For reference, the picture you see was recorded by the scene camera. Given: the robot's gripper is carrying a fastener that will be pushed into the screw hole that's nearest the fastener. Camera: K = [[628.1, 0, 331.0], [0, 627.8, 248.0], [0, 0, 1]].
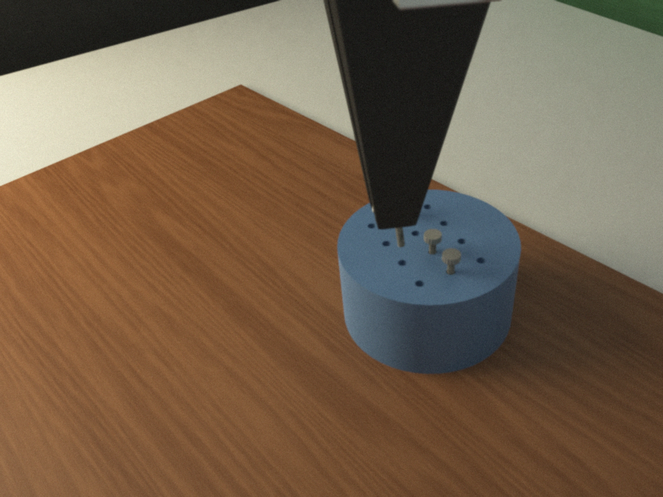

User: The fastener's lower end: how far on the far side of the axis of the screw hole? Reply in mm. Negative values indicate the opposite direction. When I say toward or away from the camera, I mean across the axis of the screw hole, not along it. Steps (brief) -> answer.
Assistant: Tip at (401, 244), screw hole at (402, 262)
Gap along the axis ≈ 9.8 mm
Pushed straight in, it lands at (401, 263)
Its miss has a component of 0.6 px to the near side
Scale that way ≈ 1.63 px/mm
Offset = 0.6 / 1.63 = 0.4 mm
So: -0.4

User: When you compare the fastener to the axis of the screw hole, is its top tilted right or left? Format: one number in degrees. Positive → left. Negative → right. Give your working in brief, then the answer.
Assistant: Tip at (401, 244)
10 mm back along its center line: (399, 228)
If it were straight, that would be at (400, 224)
The difference has a component of 1.9 px left
At about 2.62 px/mm, that's 1.9 / 2.62 = 0.7 mm
Its top leans asin(0.7 / 10) = 4° that way, so its tip points right
So: +4
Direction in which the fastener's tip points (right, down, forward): [0.17, 0.63, 0.76]
